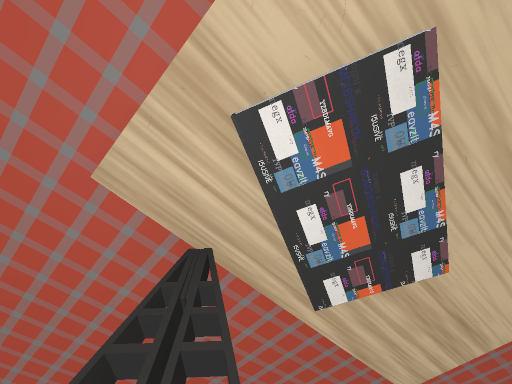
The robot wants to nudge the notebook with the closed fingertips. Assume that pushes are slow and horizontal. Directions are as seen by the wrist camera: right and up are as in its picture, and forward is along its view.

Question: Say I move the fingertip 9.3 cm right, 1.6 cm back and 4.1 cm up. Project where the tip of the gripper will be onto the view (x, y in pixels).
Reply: (375, 184)

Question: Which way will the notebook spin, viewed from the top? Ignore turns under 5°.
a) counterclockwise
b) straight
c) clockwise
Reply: c

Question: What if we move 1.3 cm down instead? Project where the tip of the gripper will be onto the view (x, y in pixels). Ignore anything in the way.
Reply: (201, 278)

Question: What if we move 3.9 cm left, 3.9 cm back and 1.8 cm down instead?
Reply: (81, 327)
